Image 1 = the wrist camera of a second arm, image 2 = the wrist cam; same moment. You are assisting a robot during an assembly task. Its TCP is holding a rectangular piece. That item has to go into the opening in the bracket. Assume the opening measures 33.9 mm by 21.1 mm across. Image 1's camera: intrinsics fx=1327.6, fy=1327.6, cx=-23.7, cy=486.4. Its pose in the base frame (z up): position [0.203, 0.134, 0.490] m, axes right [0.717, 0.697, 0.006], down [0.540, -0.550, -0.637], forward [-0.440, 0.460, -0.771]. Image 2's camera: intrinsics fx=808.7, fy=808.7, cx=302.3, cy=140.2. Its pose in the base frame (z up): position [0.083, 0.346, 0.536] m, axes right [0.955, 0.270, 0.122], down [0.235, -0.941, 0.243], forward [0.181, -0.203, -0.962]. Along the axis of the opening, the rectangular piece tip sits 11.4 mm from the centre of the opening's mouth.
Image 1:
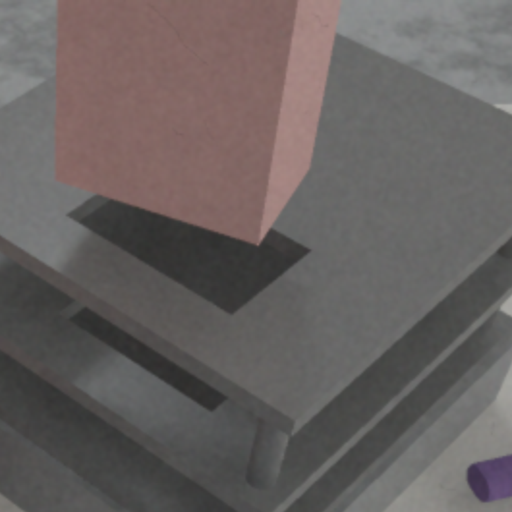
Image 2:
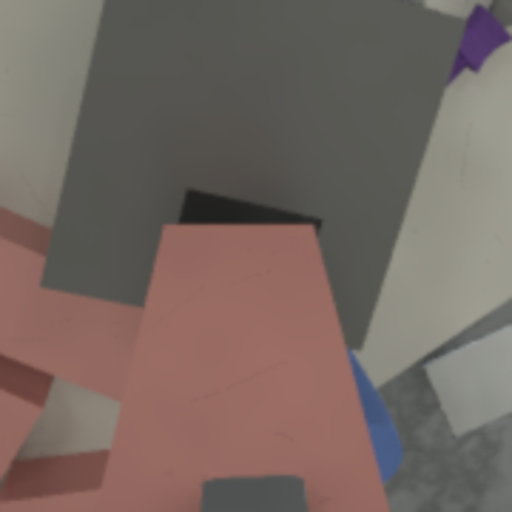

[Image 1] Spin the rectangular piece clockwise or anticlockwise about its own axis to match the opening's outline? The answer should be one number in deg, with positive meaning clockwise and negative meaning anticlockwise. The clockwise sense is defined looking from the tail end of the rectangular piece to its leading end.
14
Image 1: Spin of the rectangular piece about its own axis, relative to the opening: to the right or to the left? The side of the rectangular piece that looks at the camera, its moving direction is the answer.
right
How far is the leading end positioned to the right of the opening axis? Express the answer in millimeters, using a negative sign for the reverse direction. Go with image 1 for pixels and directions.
-2.3
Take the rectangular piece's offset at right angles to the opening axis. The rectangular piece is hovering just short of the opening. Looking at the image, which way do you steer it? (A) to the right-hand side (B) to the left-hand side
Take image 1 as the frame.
A
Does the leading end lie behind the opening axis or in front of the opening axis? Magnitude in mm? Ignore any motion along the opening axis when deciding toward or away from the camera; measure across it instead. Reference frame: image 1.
in front, 0.5 mm
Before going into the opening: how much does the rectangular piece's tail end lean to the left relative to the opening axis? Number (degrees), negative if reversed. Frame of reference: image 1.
2
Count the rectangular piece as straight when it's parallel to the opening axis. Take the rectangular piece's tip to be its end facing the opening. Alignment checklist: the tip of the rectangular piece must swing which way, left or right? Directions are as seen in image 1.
left
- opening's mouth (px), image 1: [187, 232]
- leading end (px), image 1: [181, 174]
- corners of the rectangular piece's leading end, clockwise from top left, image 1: [113, 111], [309, 168], [258, 245], [54, 180]
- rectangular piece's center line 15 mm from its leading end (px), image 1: [190, 89]
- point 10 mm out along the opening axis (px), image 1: [195, 182]
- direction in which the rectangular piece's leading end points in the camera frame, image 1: [0.03, 0.65, 0.76]
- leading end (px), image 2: [238, 267]
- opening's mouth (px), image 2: [244, 244]
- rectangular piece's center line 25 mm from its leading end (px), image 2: [239, 317]
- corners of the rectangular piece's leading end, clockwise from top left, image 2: [164, 224], [312, 224], [310, 307], [165, 309]
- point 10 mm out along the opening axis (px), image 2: [247, 259]
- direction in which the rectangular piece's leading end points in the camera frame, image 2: [-0.08, -0.25, 0.97]
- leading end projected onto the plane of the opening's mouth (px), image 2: [236, 248]
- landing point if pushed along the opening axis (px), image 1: [173, 232]
